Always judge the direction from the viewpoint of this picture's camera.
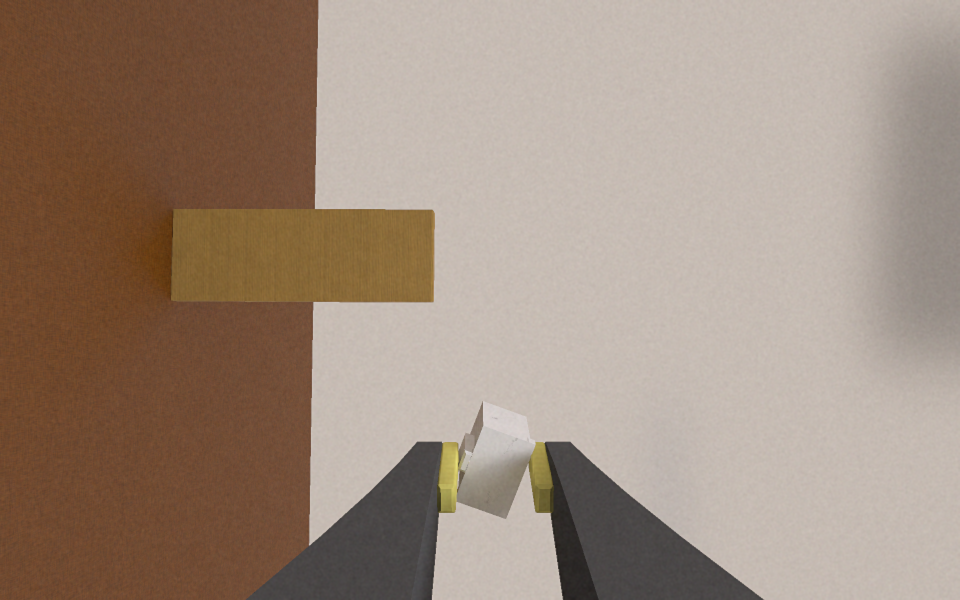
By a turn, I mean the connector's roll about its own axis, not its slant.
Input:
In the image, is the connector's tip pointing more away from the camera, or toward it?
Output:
away

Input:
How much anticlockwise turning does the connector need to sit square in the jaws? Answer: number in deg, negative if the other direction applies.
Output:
+20
